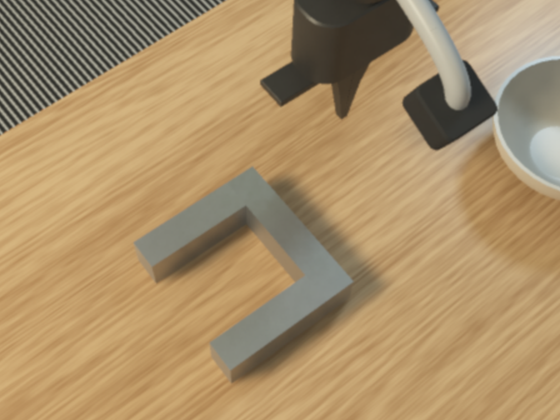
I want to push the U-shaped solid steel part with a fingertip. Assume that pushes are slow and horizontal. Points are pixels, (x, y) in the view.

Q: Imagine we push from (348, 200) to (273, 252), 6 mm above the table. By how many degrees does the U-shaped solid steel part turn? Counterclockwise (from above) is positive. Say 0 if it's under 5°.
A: 0

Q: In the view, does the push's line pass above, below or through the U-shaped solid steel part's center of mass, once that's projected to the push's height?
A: Through it

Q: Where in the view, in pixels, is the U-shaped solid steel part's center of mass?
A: (253, 262)

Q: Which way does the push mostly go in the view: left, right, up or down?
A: left
